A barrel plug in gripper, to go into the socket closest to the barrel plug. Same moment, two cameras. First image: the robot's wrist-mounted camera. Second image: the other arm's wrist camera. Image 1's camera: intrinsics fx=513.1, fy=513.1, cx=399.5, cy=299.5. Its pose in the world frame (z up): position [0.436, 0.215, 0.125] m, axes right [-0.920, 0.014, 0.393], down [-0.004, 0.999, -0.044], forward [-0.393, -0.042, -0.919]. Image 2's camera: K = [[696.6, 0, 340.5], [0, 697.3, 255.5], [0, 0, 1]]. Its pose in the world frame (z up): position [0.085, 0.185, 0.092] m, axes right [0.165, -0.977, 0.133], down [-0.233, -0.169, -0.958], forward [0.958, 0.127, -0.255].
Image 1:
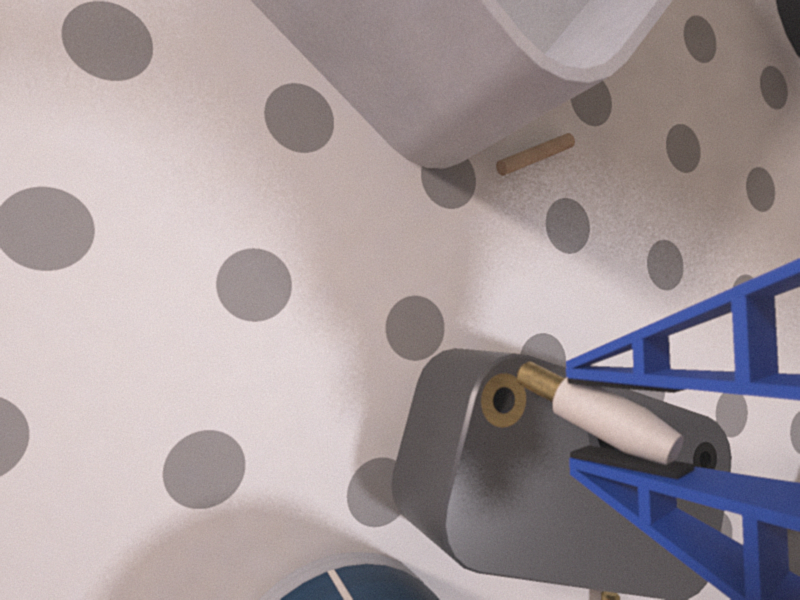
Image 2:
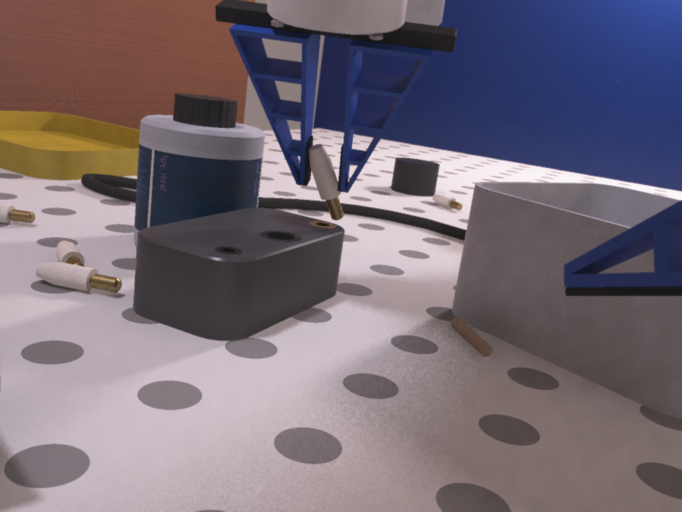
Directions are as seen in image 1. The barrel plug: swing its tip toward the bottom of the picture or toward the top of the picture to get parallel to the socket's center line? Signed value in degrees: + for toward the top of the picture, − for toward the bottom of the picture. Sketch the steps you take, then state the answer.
Tip at x=522, y=371
30 mm back along its center line: x=659, y=442
If it were straight, that would be at x=635, y=387
The difference has a component of 50.6 px toward the bottom of the picture
At about 5.99 px/mm, that's 50.6 / 5.99 = 8.4 mm
Its rear end leans asin(8.4 / 30) = 16° that way, so its tip points toward the top of the picture
Answer: -16

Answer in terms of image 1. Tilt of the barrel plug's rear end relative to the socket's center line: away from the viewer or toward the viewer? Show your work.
If it were straight, the barrel plug would be seen about 37° from end-on
It's seen about 60° from end-on
Its rear end leans 60 - 37 = 23° away from the viewer, so its tip points toward the viewer
Answer: away
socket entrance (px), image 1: x=503, y=400
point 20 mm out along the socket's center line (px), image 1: x=566, y=414
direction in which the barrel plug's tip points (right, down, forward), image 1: [-0.63, -0.31, 0.71]
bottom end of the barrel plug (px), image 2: x=338, y=218
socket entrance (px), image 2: x=322, y=224
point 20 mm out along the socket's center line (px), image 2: x=328, y=178
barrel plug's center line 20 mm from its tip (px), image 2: x=324, y=175
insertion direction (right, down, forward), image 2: [-0.13, 0.96, 0.26]
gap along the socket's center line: 4.3 mm
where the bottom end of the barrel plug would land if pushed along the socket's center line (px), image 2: x=336, y=228
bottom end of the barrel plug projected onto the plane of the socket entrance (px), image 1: x=510, y=370

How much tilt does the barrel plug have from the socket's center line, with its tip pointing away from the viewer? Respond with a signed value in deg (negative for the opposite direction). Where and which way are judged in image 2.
15

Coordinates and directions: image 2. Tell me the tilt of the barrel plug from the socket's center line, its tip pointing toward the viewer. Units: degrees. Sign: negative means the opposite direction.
-15

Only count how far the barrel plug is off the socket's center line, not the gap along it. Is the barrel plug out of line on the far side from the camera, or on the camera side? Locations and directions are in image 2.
On the camera side, 3.0 mm.

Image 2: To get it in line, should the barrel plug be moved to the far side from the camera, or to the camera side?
To the far side from the camera, 3.0 mm.
